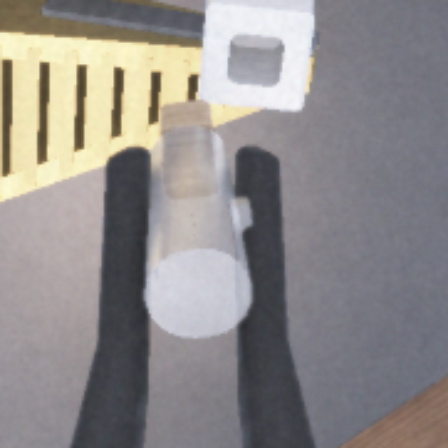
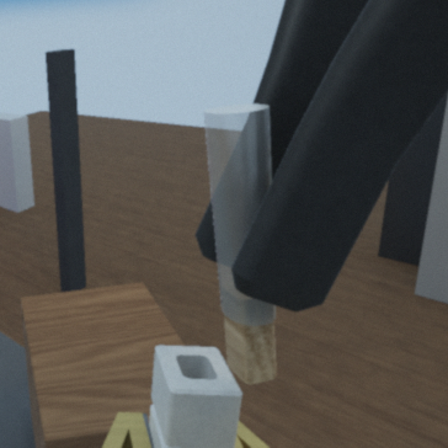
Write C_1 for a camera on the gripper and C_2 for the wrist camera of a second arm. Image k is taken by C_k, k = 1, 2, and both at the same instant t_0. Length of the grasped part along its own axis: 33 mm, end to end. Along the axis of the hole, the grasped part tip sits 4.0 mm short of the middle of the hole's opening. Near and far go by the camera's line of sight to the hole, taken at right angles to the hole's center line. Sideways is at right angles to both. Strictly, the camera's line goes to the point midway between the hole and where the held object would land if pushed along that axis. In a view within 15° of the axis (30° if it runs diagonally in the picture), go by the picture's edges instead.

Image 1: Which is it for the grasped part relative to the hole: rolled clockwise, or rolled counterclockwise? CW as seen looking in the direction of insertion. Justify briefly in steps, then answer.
Across its tip, its midline runs from (161, 128) to (212, 122)
Matched to the hole, that would run from (161, 123) to (212, 127)
So it's rolled about 11° counterclockwise
Final answer: counterclockwise
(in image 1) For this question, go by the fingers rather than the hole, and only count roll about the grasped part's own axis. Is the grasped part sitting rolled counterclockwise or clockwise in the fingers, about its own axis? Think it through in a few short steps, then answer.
Across its tip, its midline runs from (161, 128) to (212, 122)
Square in the fingers, that would run from (161, 125) to (212, 125)
So it's rolled about 6° counterclockwise
Final answer: counterclockwise
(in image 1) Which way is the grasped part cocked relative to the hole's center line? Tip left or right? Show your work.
Tip at (187, 125)
30 mm back along its center line: (197, 275)
If it were straight, that would be at (160, 327)
The difference has a component of 32.4 px right
At about 15.02 px/mm, that's 32.4 / 15.02 = 2.2 mm
Its rear end leans asin(2.2 / 30) = 4° that way, so its tip points left
Final answer: left
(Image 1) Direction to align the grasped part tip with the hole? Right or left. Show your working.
Tip at (187, 125), hole at (255, 60)
Gap along the axis ≈ 4.0 mm
Pushed straight in, it lands at (189, 104)
Its miss has a component of 61.4 px left
Scale that way ≈ 11.57 px/mm
Offset = 61.4 / 11.57 = 5.3 mm
Final answer: right
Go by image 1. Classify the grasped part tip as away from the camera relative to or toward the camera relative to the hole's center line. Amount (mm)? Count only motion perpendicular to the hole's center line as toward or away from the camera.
away, 4.7 mm
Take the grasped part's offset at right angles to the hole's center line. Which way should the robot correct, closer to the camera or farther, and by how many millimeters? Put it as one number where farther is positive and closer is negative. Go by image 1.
-4.7 mm
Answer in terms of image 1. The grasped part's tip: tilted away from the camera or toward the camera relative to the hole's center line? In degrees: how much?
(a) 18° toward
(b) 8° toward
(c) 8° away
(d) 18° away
c
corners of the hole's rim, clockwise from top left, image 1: (230, 32), (285, 37), (279, 88), (225, 82)
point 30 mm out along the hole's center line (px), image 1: (246, 243)
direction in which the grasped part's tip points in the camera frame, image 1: [-0.03, -0.42, 0.91]
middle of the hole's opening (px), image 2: (196, 366)
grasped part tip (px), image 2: (251, 371)
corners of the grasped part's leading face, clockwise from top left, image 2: (224, 363), (256, 356), (279, 378), (246, 386)
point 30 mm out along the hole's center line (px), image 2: (218, 157)
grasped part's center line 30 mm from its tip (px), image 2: (236, 133)
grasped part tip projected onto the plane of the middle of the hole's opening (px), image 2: (247, 397)
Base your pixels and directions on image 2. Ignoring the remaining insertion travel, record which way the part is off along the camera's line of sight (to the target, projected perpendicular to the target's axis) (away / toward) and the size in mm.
Toward, 2.9 mm
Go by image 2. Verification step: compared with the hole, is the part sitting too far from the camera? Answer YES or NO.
NO
